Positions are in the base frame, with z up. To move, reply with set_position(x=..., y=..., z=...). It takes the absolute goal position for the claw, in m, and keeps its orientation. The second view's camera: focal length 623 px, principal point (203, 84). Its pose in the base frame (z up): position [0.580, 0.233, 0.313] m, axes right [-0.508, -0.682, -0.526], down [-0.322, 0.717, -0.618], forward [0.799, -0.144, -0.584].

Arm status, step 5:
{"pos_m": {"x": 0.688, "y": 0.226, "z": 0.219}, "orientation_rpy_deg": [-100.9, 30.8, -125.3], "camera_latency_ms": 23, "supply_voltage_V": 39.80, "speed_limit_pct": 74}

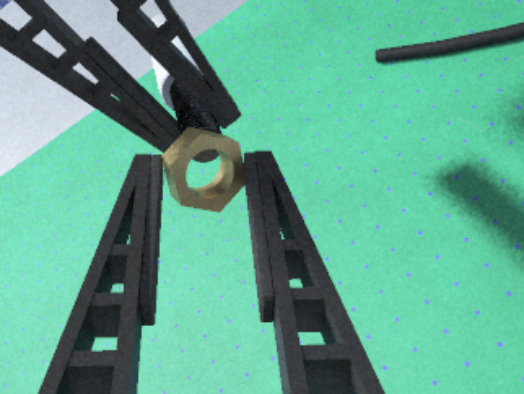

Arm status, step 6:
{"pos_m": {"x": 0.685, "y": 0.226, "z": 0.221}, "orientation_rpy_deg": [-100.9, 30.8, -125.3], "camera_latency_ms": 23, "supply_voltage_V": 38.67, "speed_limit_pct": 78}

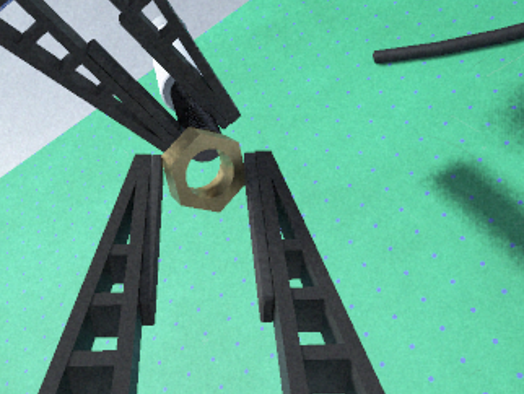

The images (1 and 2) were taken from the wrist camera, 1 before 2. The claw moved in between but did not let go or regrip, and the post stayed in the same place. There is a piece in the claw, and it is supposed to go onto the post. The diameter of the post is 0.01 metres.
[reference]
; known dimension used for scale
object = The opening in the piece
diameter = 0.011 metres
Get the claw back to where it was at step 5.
set_position(x=0.688, y=0.226, z=0.219)
